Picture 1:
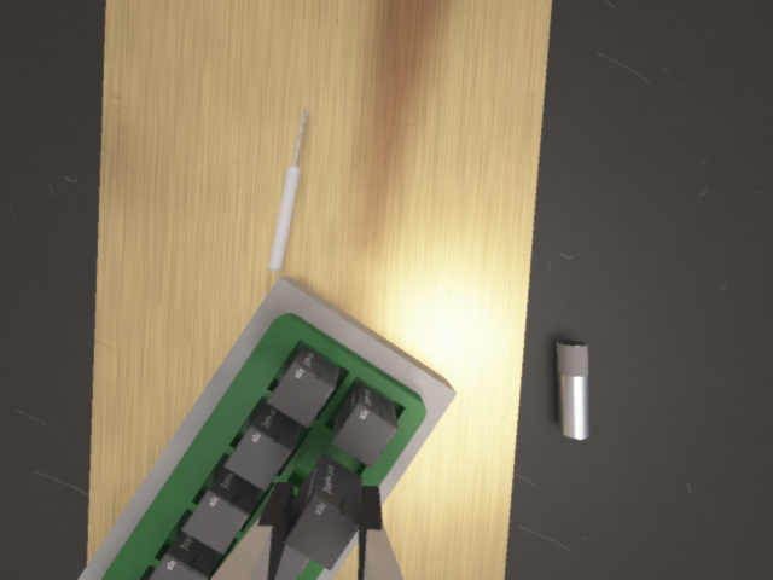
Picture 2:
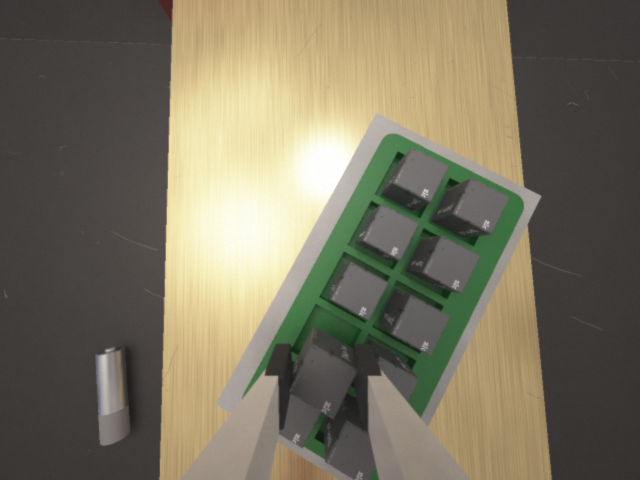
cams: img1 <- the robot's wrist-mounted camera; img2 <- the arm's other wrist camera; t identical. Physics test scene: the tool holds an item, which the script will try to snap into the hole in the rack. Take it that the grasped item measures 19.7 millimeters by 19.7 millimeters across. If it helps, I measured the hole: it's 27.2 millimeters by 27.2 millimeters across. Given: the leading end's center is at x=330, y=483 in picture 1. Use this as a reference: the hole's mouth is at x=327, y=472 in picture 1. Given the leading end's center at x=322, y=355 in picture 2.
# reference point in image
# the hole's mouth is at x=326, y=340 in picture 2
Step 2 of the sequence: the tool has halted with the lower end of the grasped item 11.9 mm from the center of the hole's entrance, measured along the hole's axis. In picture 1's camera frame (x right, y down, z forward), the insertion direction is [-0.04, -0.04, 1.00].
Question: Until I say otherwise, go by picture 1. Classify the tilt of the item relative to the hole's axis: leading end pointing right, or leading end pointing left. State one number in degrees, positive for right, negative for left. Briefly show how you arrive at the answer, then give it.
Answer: Leading end at x=330, y=483
20 mm back along its center line: x=324, y=521
If it were straight, that would be at x=323, y=521
The difference has a component of 0.3 px right
At about 2.8 px/mm, that's 0.3 / 2.8 = 0.1 mm
Its rear end leans asin(0.1 / 20) = 0° that way
Final answer: 0
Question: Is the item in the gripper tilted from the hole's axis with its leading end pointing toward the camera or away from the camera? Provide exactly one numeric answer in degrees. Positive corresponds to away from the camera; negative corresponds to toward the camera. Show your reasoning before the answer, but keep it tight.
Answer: Leading end at x=330, y=483
20 mm back along its center line: x=324, y=521
If it were straight, that would be at x=323, y=521
The difference has a component of 0.1 px away from the camera
At about 2.73 px/mm, that's 0.1 / 2.73 = 0.0 mm
Its rear end leans asin(0.0 / 20) = 0° that way
Final answer: 0
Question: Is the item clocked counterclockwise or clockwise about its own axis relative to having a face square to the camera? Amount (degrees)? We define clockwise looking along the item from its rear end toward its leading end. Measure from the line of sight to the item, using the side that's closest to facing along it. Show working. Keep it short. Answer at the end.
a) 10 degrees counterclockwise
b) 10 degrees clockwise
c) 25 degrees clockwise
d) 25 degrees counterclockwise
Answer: Across its leading end, its midline runs from x=311, y=472 to x=348, y=494
Square to the camera, that would run from x=308, y=480 to x=351, y=486
So it's rolled about 25° clockwise
Final answer: c
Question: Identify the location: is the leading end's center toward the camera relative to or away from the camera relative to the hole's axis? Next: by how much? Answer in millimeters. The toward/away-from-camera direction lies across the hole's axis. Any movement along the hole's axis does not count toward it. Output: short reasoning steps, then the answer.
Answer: Picture 1: leading end at x=330, y=483, hole at x=327, y=472
Picture 2: leading end at x=322, y=355, hole at x=326, y=340
Let g be the gap along the axis, d the offset away from picture 1's camera, and s the offset to the right in picture 1
s ≈ 1.8 mm
In picture 1 it looks 3.9 mm out along the axis: 0.56 g + 0.83 d - 0.01 s = 3.9
In picture 2 it looks 6.4 mm out along the axis: 0.3 g - 0.94 d - 0.15 s = 6.4
Solving: g = 11.9 mm, d = -3.3 mm
Final answer: 3.3 mm toward
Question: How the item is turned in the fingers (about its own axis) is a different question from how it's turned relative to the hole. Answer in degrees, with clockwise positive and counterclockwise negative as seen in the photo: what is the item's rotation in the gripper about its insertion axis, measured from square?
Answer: +29°
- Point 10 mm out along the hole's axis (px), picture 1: x=325, y=487
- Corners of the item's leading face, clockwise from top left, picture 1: x=323, y=454, x=360, y=476, x=336, y=512, x=299, y=490
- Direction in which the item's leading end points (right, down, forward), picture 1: [-0.04, -0.04, 1.00]
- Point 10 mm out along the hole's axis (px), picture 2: x=326, y=347
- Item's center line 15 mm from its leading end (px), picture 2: x=322, y=369
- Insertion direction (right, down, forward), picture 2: [0.03, 0.09, 1.00]
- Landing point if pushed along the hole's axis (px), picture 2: x=322, y=346
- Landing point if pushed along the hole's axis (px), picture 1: x=333, y=465
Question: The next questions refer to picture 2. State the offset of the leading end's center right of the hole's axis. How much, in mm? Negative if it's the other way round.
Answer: -2.3
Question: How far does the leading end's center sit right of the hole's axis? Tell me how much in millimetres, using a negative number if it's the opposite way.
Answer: -2.3
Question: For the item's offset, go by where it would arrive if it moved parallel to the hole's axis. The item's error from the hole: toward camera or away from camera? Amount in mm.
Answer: Away from camera, 3.0 mm.
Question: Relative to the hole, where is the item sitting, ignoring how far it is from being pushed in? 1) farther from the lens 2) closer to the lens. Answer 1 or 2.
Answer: 1
